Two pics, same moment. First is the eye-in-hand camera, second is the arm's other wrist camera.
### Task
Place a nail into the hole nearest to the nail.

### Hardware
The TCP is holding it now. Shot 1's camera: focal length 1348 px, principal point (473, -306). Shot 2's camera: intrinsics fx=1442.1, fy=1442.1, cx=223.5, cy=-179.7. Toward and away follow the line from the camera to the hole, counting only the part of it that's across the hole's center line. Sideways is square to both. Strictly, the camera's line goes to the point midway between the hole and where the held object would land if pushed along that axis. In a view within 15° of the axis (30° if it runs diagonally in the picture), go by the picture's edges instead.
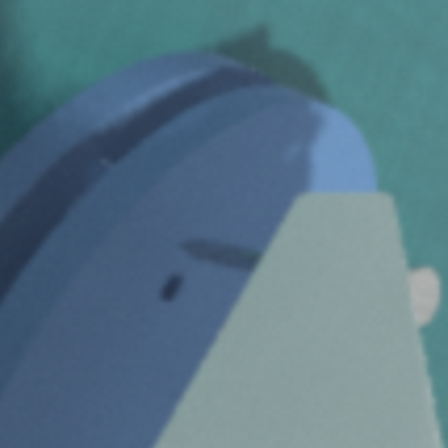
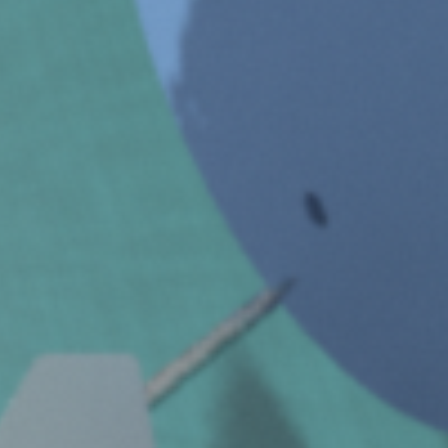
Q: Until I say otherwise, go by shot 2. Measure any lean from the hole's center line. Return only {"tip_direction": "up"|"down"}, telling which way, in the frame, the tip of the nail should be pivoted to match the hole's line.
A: {"tip_direction": "down"}
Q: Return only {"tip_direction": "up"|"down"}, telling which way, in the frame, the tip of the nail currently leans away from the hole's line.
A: {"tip_direction": "up"}
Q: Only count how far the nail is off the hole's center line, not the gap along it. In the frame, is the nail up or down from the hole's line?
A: It's down from the line in the frame.
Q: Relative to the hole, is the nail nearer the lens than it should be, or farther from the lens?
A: Farther
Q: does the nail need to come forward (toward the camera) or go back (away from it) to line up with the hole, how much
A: forward, 5.4 mm
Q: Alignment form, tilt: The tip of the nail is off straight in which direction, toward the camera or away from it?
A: The tip is off straight by 16° toward the camera.
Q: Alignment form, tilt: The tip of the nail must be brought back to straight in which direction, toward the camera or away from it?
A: The tip must be brought back 16° away from the camera.
